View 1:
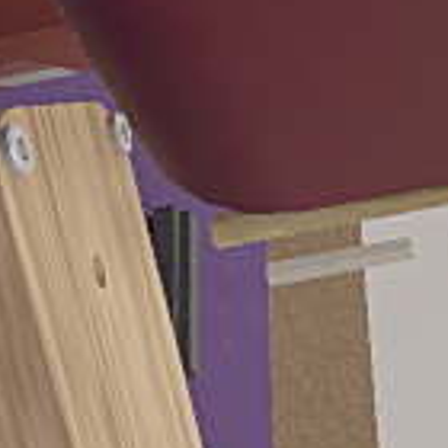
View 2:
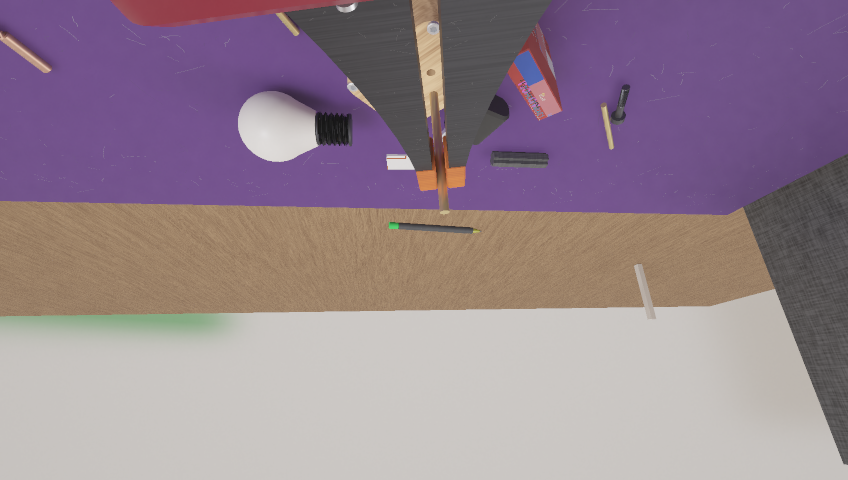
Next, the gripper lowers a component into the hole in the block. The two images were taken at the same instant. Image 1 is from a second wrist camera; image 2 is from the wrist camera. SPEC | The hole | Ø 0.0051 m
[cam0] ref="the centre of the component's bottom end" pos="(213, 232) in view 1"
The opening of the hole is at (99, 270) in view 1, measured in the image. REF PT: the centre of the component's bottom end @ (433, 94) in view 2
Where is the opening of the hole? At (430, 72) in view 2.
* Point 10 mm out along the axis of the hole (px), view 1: (164, 258)
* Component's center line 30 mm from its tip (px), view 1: (417, 194)
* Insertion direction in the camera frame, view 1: [-0.98, 0.17, 0.09]
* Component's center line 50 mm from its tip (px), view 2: (441, 176)
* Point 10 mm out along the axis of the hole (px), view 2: (431, 86)
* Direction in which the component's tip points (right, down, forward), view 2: [-0.07, -0.94, 0.33]
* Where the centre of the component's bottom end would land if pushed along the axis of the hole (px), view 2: (431, 67)
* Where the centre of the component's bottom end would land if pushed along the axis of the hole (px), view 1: (90, 256)

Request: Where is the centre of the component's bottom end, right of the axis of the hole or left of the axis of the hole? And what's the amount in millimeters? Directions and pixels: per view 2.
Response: Right, 0.7 mm

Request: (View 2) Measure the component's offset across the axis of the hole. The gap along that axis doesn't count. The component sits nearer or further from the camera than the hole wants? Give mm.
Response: Nearer, 3.3 mm.

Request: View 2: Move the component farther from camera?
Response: Yes

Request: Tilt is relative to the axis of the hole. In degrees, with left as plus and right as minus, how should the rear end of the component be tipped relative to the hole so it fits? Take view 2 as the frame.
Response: +2°

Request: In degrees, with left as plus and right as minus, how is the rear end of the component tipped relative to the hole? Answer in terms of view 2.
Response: -2°

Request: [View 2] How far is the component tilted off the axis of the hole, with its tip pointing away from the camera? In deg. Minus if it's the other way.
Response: -3

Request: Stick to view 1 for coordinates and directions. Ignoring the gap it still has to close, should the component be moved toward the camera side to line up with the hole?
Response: No

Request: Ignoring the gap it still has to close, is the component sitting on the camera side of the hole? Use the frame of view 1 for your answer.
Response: Yes
